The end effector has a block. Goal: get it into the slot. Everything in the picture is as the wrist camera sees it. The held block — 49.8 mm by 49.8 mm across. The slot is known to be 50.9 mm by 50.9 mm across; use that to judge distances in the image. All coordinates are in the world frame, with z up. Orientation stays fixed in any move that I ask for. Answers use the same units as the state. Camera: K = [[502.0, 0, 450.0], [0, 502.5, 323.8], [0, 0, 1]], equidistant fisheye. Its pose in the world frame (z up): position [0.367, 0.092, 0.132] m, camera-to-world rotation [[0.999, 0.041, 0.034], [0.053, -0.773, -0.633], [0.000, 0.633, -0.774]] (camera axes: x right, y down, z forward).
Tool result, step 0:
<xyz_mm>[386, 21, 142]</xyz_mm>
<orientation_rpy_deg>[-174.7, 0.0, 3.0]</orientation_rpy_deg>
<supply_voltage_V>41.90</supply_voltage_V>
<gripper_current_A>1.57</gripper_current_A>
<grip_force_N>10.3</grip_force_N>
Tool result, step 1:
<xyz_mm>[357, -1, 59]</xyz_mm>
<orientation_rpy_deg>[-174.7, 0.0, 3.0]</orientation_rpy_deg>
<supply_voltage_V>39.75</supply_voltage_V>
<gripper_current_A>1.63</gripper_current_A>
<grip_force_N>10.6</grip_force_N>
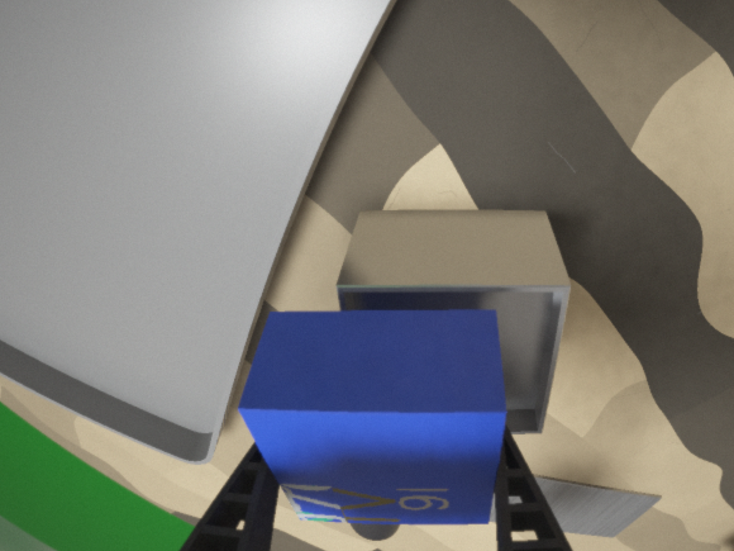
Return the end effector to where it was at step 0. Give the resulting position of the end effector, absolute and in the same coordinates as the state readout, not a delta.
[386, 21, 142]
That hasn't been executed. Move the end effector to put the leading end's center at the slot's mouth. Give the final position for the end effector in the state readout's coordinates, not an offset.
[373, -2, 53]
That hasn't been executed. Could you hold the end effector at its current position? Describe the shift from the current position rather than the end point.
[0, 0, 0]
